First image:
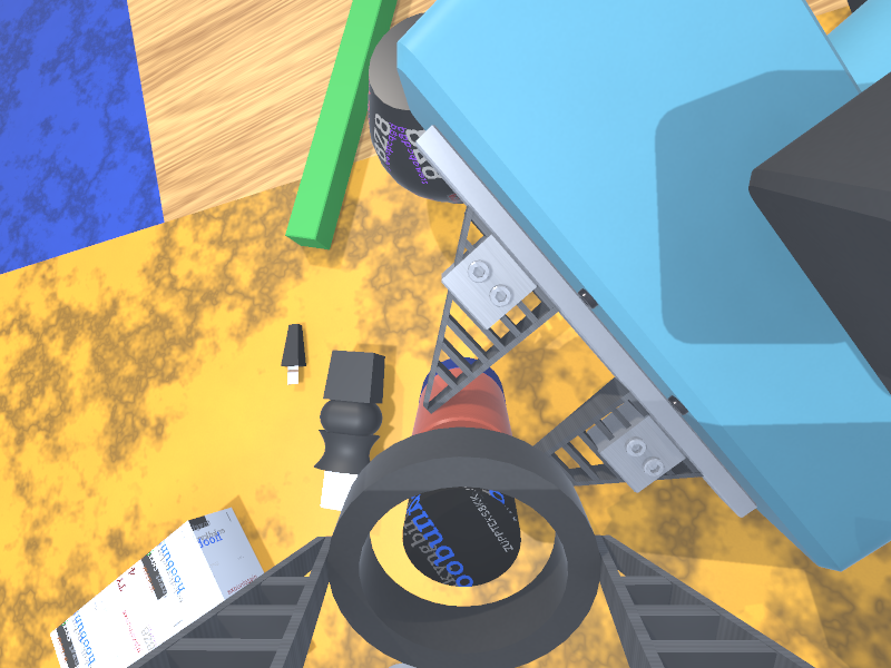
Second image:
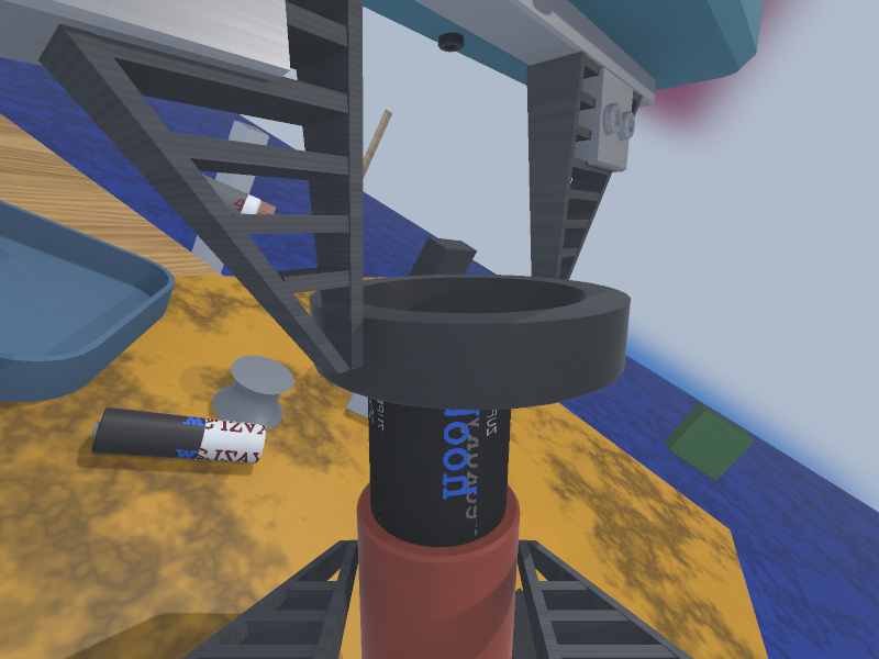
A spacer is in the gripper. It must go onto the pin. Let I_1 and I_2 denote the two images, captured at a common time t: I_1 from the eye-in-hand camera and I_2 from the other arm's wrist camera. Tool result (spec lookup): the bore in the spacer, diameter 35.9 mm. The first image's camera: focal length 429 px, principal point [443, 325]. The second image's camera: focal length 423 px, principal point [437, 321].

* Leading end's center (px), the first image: [461, 534]
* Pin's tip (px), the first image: [461, 539]
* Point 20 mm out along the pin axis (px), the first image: [460, 631]
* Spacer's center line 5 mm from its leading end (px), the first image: [462, 554]
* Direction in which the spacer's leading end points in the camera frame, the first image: [0.03, -0.28, 0.96]
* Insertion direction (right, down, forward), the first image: [0.04, -0.27, 0.96]
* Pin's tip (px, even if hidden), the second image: [439, 369]
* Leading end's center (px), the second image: [465, 349]
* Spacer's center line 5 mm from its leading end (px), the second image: [465, 318]
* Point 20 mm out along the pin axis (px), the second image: [441, 251]
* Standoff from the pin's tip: 4.8 mm
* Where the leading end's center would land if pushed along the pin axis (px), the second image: [464, 377]
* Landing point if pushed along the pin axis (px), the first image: [462, 517]

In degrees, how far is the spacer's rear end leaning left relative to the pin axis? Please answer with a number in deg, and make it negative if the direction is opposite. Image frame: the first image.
-1.0

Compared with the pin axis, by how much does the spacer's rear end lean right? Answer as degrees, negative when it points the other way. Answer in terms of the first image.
1.0

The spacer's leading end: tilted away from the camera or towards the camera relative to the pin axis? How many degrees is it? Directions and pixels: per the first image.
Towards, 0.5 degrees

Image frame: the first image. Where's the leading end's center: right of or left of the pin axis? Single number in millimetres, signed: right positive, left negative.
0.1

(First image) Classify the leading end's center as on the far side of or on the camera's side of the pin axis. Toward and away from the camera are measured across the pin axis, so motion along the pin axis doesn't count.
Camera's side

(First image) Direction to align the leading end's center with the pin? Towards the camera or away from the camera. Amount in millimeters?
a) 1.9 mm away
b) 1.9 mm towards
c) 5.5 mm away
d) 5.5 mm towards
c

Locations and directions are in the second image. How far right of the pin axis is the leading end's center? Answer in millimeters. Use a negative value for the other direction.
4.2

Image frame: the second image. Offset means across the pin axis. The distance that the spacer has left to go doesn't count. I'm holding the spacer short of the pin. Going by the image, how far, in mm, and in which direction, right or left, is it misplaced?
4.2 mm, right

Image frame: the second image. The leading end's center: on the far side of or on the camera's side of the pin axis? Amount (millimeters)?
Camera's side, 3.6 mm

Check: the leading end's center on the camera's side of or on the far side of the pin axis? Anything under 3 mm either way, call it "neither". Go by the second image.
Camera's side
